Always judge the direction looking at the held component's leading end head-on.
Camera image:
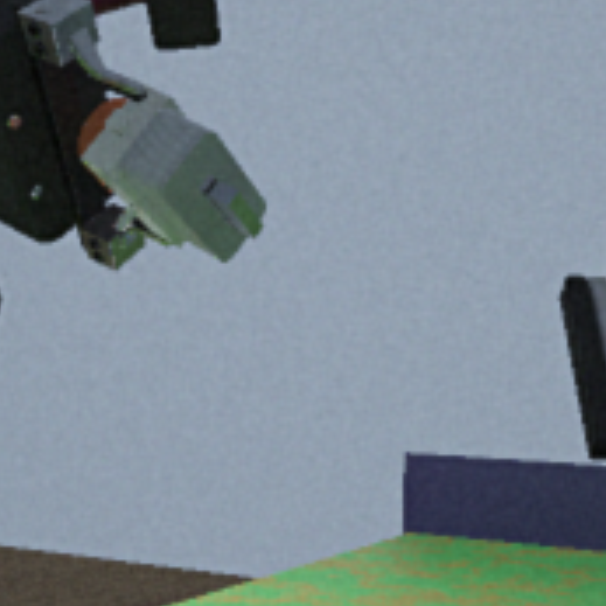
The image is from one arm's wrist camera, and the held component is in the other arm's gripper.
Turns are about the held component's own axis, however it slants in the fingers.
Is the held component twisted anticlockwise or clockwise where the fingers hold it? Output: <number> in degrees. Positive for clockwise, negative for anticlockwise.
-23

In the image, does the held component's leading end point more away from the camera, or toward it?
Toward
